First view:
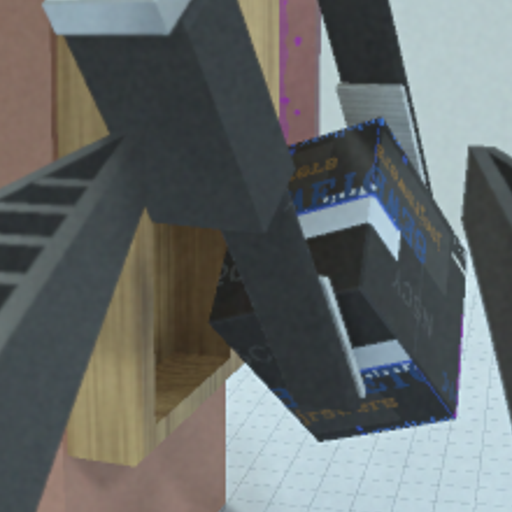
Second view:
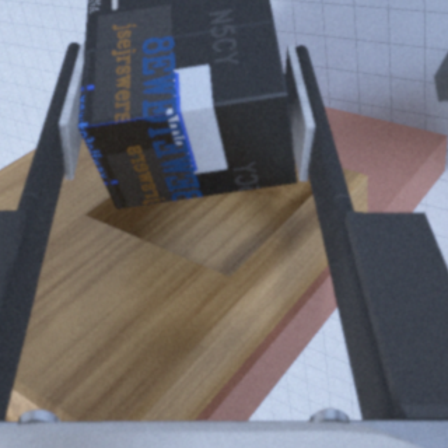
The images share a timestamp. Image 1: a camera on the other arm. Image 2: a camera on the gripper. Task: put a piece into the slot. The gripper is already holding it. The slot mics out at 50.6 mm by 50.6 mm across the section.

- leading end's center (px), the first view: (282, 301)
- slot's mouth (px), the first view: (195, 283)
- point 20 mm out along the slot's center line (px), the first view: (280, 290)
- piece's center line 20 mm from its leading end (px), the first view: (361, 282)
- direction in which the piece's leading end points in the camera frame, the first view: [-0.84, 0.25, 0.49]
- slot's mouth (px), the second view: (209, 195)
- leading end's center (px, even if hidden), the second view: (201, 128)
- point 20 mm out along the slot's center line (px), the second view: (202, 134)
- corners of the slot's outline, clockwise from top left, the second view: (84, 215), (195, 134), (331, 175), (229, 277)
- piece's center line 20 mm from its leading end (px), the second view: (188, 78)
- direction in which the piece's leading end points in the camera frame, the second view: [0.16, 0.64, 0.76]
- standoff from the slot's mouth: 19.6 mm
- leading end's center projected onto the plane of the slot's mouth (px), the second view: (208, 186)
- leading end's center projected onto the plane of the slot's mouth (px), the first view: (200, 294)
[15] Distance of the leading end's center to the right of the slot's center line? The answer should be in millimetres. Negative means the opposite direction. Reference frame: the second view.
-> -0.1
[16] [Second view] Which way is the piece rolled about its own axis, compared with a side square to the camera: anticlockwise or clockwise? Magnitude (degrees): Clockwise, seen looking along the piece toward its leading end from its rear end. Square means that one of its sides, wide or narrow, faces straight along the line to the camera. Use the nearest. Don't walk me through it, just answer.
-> clockwise, 8°
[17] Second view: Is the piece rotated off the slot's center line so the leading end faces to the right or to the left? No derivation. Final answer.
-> right
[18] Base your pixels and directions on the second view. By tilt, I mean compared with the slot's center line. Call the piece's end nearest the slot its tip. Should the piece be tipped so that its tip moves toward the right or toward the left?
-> Its tip should move toward the left.
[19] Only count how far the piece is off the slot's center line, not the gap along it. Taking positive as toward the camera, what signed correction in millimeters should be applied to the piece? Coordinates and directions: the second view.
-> +4.3 mm
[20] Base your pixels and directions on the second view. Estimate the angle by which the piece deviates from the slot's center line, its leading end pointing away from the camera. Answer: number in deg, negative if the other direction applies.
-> 20
